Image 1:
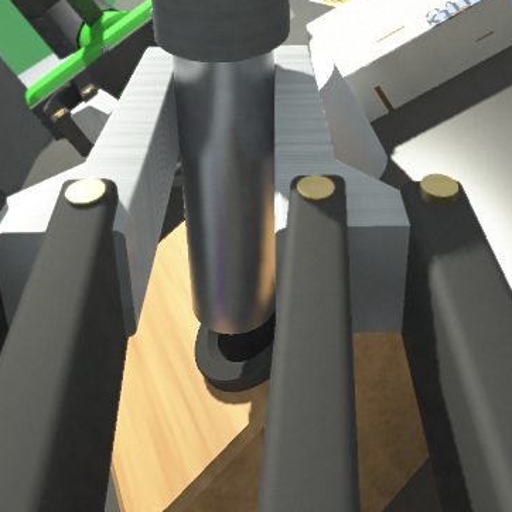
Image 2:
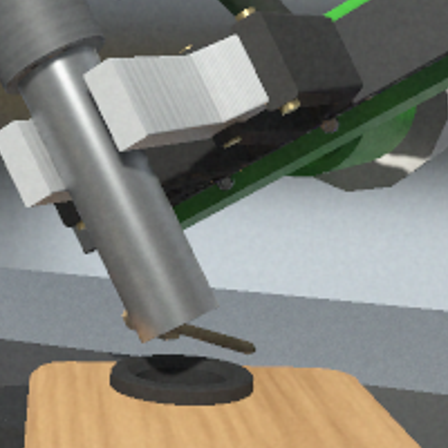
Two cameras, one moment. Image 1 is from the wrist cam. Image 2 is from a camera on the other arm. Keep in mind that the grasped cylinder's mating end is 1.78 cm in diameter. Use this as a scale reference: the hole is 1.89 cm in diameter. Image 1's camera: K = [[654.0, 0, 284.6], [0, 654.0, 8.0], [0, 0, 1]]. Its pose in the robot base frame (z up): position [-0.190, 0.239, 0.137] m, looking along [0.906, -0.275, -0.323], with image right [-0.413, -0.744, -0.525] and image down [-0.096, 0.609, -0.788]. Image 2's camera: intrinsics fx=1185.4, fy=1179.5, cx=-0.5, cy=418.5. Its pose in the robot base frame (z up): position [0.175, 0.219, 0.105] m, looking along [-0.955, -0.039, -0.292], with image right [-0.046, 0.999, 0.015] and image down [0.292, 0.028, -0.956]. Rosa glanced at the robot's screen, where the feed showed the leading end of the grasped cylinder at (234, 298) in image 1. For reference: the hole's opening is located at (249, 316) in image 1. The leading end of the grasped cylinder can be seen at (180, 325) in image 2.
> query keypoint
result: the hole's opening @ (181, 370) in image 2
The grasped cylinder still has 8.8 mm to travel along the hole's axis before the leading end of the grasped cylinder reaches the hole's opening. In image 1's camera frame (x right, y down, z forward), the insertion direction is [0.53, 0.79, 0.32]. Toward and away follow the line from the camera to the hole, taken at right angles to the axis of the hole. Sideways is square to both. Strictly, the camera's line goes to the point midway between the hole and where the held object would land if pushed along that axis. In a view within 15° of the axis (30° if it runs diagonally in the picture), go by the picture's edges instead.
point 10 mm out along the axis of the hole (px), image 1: (224, 286)
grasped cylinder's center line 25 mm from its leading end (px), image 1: (230, 199)
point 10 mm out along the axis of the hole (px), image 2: (184, 323)
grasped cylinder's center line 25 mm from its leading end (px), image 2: (128, 217)
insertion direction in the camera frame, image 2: [-0.02, 0.96, 0.29]
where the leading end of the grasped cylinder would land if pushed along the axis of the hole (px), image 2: (178, 365)
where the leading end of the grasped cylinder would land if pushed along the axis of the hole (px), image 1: (257, 325)
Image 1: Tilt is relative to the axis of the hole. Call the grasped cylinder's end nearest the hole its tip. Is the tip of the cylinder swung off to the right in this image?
No.
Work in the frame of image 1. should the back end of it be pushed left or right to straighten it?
left
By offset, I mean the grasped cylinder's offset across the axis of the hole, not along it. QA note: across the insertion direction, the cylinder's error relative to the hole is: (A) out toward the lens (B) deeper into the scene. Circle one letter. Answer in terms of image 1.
A
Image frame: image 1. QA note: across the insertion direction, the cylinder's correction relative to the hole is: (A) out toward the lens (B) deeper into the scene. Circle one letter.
B
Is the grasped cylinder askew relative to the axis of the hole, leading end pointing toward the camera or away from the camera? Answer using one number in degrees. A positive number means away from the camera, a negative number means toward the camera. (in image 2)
-12
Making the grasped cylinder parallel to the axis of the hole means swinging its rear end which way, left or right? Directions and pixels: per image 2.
right
